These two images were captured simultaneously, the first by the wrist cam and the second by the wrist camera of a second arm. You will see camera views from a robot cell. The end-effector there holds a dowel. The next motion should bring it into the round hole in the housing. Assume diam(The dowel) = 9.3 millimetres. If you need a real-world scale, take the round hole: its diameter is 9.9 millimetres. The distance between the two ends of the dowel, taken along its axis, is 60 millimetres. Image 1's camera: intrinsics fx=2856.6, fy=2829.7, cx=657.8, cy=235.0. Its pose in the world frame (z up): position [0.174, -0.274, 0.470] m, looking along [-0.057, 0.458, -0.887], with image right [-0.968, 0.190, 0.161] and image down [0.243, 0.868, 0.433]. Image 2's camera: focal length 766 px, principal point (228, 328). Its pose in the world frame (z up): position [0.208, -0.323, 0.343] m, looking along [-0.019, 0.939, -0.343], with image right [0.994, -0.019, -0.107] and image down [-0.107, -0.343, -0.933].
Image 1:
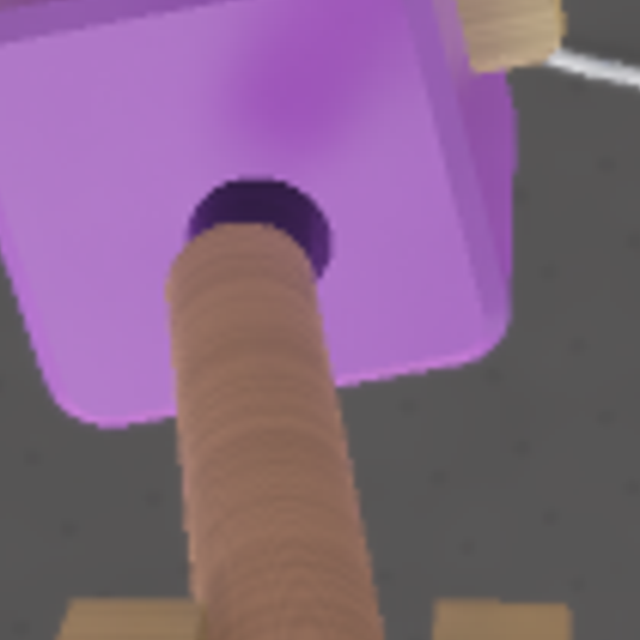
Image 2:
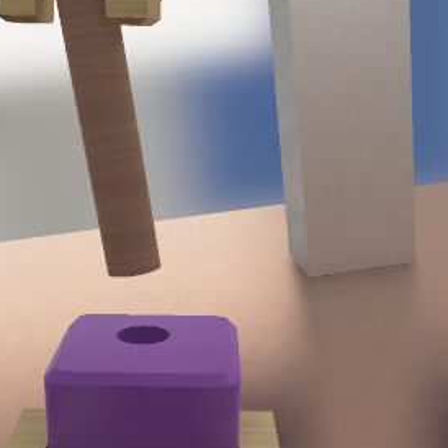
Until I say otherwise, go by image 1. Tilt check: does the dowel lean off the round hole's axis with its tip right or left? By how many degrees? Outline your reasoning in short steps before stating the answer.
Tip at (240, 287)
30 mm back along its center line: (278, 551)
If it were straight, that would be at (185, 554)
The difference has a component of 90.0 px right
At about 18.83 px/mm, that's 90.0 / 18.83 = 4.8 mm
Its tail end leans asin(4.8 / 30) = 9° that way, so its tip points left
Answer: Left, 9°
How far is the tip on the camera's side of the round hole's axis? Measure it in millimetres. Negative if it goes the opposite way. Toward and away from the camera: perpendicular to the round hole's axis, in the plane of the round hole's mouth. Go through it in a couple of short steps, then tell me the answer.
Image 1: tip at (240, 287), round hole at (259, 241)
Image 2: tip at (134, 269), round hole at (143, 334)
Let g be the gap along the axis, d the offset away from image 1's camera, and s the offset to the right in image 1
s ≈ -0.6 mm
In image 1 it looks 3.1 mm out along the axis: 0.47 g + 0.88 d = 3.1
In image 2 it looks 11.3 mm out along the axis: 0.94 g + 0.3 d + 0.17 s = 11.3
Solving: g = 13.3 mm, d = -3.6 mm
Answer: 3.6
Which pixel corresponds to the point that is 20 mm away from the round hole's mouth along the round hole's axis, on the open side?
(229, 391)
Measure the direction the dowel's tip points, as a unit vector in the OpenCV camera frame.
[-0.19, -0.46, 0.87]
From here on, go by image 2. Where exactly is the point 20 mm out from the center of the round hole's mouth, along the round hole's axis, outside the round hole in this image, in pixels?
(141, 228)
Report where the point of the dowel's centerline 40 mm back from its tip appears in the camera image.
(91, 25)
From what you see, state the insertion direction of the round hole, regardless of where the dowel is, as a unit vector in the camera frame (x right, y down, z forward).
[-0.03, 0.94, 0.34]
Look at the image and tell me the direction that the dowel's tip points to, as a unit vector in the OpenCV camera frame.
[0.13, 0.94, 0.31]
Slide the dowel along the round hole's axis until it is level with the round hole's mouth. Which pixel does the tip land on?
(135, 341)
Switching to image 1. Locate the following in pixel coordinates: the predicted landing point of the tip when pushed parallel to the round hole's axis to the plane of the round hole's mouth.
(260, 193)
